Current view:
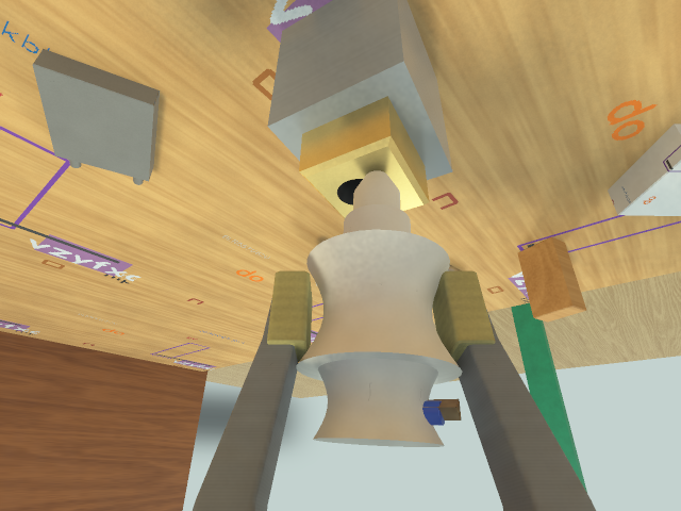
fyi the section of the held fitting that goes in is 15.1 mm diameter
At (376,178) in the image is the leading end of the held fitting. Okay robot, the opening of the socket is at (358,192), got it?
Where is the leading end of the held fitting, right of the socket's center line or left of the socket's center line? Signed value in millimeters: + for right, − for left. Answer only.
6.5
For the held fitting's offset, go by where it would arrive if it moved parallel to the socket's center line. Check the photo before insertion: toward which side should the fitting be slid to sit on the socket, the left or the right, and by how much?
The left, 6.5 mm
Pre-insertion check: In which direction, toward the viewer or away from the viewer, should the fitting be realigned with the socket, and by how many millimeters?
Away from the viewer, 8.7 mm
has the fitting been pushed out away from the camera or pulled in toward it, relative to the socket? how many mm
pulled in toward the camera, 8.7 mm
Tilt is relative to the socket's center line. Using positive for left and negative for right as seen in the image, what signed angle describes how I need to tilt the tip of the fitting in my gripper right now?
1.8°
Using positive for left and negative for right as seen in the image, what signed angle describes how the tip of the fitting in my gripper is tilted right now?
-1.8°
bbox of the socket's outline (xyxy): [337, 178, 379, 205]
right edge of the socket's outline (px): (379,192)
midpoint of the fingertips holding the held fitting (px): (373,287)
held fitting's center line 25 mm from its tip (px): (376,243)
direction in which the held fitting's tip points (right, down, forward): [0.05, -0.87, 0.49]
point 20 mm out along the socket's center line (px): (358,240)
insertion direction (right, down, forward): [0.02, -0.87, 0.49]
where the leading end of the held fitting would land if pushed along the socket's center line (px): (376,175)
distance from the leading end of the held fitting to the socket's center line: 10.8 mm
